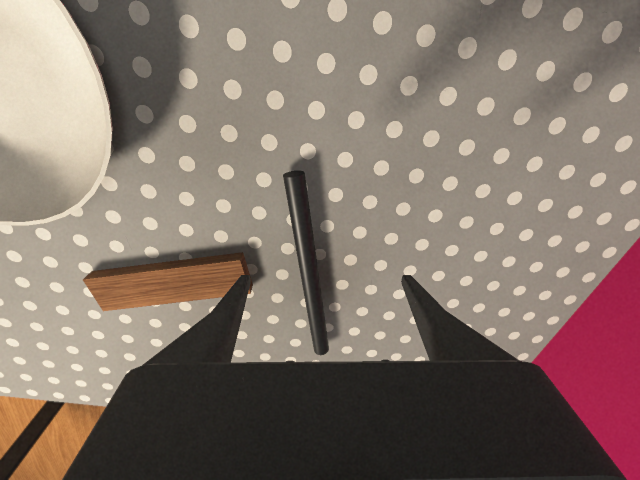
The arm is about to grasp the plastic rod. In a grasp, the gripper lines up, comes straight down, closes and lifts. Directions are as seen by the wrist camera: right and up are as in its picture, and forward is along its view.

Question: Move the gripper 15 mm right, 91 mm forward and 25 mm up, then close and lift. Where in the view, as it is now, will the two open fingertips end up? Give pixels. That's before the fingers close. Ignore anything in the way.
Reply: (290, 238) and (391, 239)

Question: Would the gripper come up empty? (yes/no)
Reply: no

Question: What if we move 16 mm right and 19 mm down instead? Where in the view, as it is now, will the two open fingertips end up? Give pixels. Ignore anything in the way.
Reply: (276, 310) and (427, 310)

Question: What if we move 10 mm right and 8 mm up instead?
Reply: (266, 265) and (417, 265)

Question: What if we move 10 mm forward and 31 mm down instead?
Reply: (253, 325) and (397, 324)

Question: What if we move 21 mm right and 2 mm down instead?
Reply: (285, 281) and (436, 281)

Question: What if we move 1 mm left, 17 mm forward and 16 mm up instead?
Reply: (254, 251) and (392, 252)

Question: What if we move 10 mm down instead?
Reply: (250, 295) and (401, 294)

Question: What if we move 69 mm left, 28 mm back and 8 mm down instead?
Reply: (105, 300) and (285, 300)

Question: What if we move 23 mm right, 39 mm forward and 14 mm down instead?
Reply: (294, 290) and (418, 290)
